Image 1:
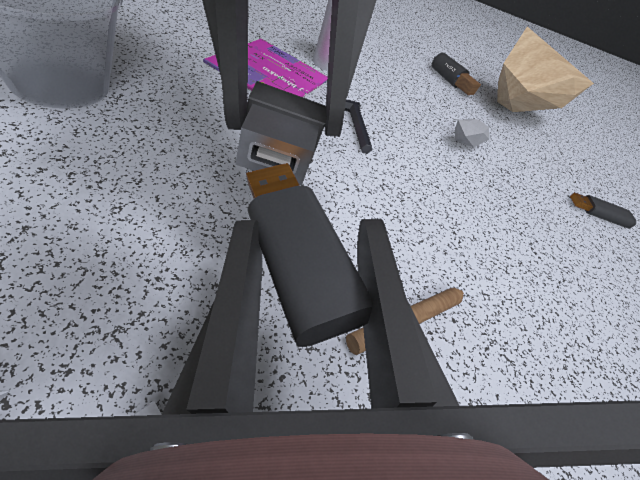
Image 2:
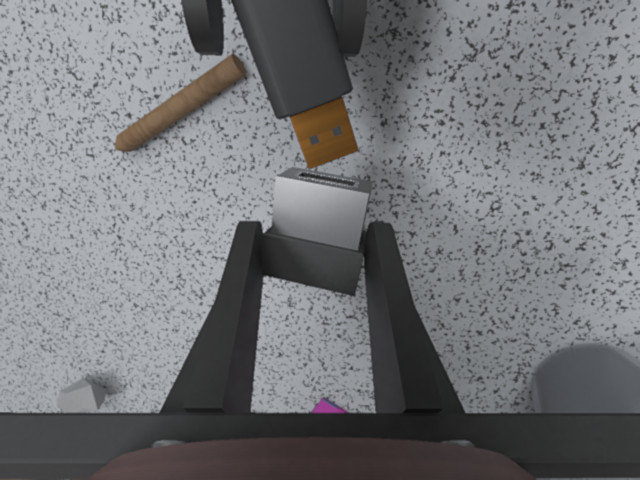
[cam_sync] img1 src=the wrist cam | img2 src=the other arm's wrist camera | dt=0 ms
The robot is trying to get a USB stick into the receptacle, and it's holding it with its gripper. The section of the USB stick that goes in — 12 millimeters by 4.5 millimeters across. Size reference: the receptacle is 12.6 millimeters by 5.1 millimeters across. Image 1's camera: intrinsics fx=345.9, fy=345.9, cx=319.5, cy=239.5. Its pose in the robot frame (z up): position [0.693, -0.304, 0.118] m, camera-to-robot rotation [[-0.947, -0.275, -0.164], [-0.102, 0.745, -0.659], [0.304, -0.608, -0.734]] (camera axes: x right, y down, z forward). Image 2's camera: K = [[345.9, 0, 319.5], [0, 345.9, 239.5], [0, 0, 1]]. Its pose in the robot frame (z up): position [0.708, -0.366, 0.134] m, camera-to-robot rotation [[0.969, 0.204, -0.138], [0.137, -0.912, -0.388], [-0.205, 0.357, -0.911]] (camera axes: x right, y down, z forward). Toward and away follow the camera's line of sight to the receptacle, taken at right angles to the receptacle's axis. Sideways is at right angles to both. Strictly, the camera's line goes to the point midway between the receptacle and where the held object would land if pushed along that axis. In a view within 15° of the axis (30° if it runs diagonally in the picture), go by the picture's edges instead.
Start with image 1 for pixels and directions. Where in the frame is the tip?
[267, 173]

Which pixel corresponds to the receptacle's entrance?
[273, 158]

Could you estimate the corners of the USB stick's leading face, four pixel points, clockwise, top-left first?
[245, 172], [288, 162], [288, 174], [248, 184]

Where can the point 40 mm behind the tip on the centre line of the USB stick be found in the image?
[320, 289]

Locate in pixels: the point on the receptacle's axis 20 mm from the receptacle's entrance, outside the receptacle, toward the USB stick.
[257, 207]

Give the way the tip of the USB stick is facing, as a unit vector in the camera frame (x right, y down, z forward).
[-0.37, -0.72, 0.58]

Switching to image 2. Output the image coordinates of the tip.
[332, 159]

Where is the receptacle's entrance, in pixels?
[327, 178]

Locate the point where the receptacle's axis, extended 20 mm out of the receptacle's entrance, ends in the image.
[341, 83]

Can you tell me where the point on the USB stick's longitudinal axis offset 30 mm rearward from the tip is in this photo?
[283, 13]

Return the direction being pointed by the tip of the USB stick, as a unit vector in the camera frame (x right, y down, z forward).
[0.33, 0.87, 0.37]

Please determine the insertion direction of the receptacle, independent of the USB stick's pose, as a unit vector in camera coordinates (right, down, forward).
[-0.14, 0.91, 0.39]

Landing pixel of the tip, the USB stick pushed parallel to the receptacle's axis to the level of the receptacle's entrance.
[330, 177]

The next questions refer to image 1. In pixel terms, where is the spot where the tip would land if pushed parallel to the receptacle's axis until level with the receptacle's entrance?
[270, 164]

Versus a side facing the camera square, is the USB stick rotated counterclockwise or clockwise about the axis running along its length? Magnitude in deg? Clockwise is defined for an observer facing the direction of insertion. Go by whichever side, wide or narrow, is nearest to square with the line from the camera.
clockwise, 13°

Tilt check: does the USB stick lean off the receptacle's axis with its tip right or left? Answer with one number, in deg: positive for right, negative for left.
-26

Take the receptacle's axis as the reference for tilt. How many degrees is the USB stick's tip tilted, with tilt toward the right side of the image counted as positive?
-26°

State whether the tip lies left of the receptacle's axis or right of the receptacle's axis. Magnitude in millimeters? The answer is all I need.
left, 0.2 mm

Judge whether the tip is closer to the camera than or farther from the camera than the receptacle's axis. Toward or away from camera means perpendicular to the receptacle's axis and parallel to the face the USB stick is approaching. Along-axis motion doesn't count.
farther

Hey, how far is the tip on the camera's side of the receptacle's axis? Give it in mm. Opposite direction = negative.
-2.3

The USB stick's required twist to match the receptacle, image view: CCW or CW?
CW

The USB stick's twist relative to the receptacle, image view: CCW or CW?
CCW

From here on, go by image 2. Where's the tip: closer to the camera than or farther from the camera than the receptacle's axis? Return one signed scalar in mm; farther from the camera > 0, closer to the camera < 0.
2.2

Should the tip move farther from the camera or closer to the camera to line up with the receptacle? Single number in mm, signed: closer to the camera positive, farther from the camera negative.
2.2
